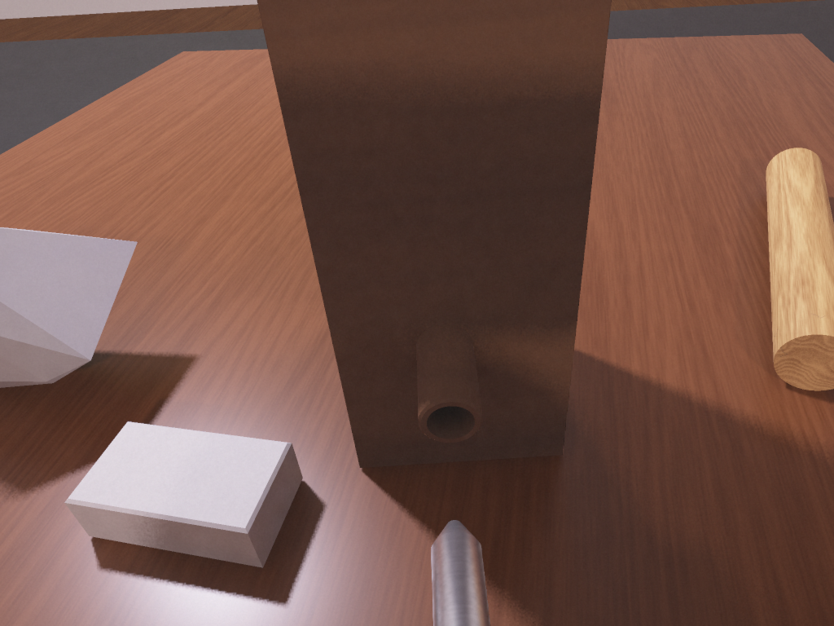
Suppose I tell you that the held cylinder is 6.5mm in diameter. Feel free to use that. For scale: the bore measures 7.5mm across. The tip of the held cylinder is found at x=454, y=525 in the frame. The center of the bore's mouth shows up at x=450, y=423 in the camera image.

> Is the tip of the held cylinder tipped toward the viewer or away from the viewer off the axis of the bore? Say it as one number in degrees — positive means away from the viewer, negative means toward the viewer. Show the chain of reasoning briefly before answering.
If it were straight, the held cylinder would be seen about 57° from end-on
It's seen about 51° from end-on
Its tail end leans 57 - 51 = 6° toward the viewer, so its tip points away from the viewer
So: +6

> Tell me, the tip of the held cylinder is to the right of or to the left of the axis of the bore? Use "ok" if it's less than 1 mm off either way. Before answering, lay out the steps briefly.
Tip at x=454, y=525, bore at x=450, y=423
Gap along the axis ≈ 16.7 mm
Pushed straight in, it lands at x=447, y=429
Its miss has a component of 3.7 px to the left
Scale that way ≈ 6.47 px/mm
Offset = 3.7 / 6.47 = 0.6 mm
So: ok

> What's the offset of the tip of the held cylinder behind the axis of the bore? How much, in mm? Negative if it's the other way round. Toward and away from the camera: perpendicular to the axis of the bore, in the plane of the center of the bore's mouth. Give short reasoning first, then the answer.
Tip at x=454, y=525, bore at x=450, y=423
Gap along the axis ≈ 16.7 mm
Pushed straight in, it lands at x=447, y=429
Its miss has a component of 6.3 px away from the viewer
Scale that way ≈ 4.36 px/mm
Offset = 6.3 / 4.36 = 1.4 mm
So: +1.4
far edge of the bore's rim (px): x=451, y=438
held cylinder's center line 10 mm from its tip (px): x=459, y=593
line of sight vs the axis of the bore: 48 deg
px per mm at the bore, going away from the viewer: 4.4
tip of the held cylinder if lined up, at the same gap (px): x=458, y=518
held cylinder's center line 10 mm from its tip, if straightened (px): x=459, y=598
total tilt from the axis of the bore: 7 deg
